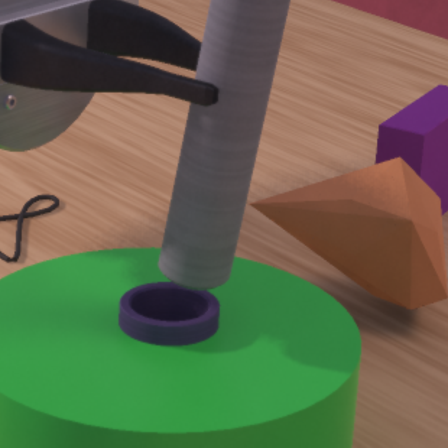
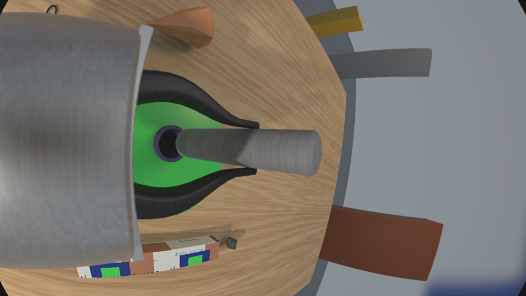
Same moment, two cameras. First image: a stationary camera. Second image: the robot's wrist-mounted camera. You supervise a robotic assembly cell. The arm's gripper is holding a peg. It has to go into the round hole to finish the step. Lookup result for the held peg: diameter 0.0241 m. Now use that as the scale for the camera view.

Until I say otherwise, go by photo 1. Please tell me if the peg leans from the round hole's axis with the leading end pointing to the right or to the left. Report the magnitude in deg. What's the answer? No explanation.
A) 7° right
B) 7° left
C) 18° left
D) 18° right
B
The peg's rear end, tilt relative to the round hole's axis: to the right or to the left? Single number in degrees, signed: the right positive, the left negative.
7
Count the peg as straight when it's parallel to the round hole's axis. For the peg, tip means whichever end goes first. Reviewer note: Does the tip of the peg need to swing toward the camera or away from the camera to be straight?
The tip needs to swing 5° toward the camera.
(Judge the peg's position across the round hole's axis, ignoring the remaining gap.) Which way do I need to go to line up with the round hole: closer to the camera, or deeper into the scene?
Deeper into the scene.
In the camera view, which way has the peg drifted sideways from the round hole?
To the right
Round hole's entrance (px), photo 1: (170, 302)
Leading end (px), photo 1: (193, 273)
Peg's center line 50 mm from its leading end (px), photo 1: (221, 139)
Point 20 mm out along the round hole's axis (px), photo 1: (173, 247)
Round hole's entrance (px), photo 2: (172, 143)
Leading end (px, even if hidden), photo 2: (185, 142)
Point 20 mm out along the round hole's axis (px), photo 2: (181, 144)
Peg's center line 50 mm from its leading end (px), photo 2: (228, 146)
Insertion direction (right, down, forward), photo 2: [-0.77, -0.06, 0.63]
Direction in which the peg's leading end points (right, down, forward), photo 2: [-0.86, -0.07, 0.50]
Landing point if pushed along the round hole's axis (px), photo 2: (180, 142)
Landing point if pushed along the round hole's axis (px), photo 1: (191, 307)
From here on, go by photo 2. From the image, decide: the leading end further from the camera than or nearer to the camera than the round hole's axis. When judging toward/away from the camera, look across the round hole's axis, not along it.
Further
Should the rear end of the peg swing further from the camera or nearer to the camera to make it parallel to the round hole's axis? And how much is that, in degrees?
Nearer, 9°
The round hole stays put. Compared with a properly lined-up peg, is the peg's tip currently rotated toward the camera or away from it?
The tip is rotated 9° toward the camera.
